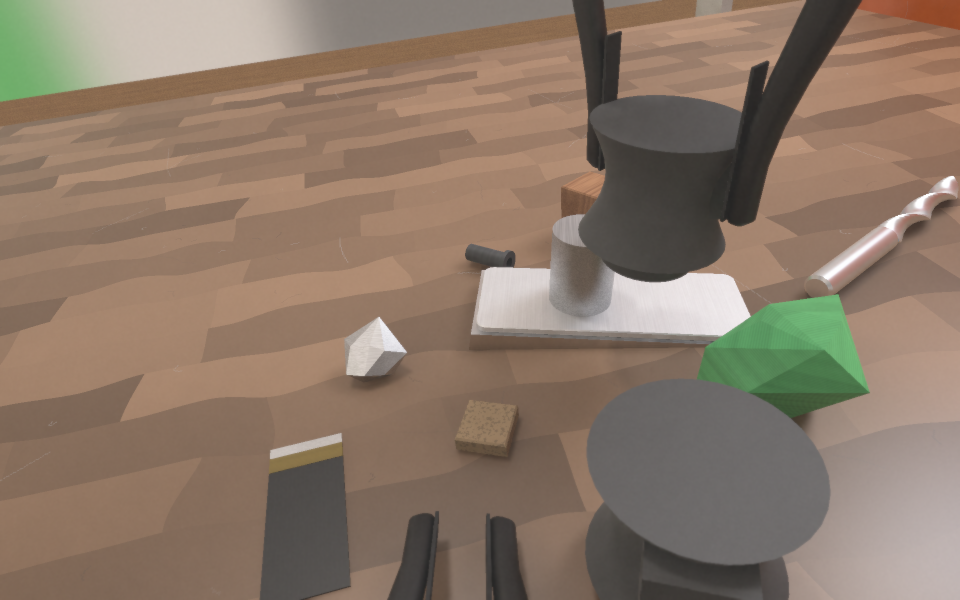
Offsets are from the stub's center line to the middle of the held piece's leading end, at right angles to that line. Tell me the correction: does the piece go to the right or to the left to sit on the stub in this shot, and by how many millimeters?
To the left, 21.6 millimeters
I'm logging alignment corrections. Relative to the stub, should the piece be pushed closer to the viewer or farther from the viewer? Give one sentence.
It should be pushed farther from the viewer.
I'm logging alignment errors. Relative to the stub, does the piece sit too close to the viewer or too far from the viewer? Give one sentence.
It sits too close to the viewer.
